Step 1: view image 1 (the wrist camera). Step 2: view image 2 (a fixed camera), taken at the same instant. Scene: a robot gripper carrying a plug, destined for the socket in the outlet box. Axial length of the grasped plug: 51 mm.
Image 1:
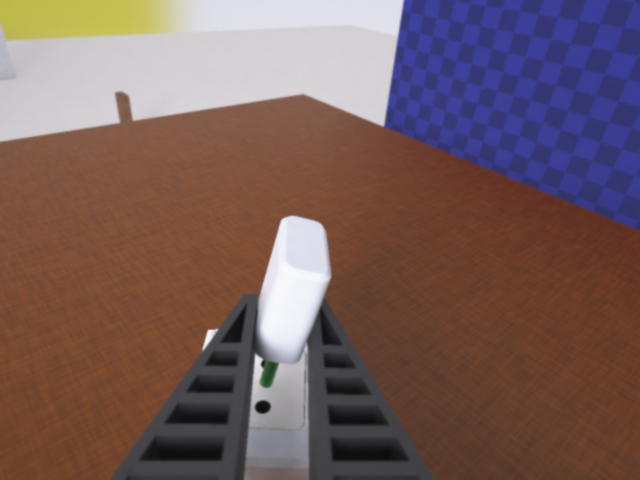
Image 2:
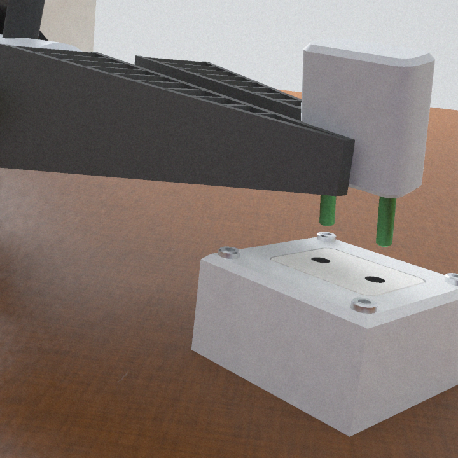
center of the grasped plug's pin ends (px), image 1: [266, 362]
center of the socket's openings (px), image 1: [265, 384]
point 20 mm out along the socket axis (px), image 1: [265, 345]
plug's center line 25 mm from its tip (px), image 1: [284, 308]
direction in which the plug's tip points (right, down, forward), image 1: [-0.28, 0.83, 0.48]
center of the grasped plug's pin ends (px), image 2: [354, 233]
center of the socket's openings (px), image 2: [347, 269]
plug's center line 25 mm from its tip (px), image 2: [360, 146]
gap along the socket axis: 10.6 mm
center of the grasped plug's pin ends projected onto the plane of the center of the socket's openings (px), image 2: [348, 270]
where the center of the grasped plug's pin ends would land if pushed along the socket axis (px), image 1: [266, 382]
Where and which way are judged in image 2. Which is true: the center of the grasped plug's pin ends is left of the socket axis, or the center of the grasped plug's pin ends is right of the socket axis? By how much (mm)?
0.5 mm right
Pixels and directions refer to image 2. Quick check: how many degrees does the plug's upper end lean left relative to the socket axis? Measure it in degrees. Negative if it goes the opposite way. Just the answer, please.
4
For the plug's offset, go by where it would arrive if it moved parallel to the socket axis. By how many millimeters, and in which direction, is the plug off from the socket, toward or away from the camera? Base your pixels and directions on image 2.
0.7 mm toward the camera
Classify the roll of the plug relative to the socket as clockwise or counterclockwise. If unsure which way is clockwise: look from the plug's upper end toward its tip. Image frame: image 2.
counterclockwise
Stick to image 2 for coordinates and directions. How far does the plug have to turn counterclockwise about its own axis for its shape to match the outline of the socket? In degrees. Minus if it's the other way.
-2
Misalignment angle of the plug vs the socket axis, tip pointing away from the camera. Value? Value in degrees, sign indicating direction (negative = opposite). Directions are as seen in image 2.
12
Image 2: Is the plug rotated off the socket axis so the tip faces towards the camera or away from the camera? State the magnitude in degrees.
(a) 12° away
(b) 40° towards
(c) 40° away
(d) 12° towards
a
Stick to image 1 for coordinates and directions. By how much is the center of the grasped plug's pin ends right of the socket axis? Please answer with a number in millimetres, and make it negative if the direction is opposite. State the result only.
0.4
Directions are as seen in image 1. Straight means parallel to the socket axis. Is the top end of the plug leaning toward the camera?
No
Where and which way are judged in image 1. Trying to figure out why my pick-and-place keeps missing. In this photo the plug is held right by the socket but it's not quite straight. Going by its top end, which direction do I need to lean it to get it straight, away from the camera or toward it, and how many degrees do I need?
Toward the camera, 2°
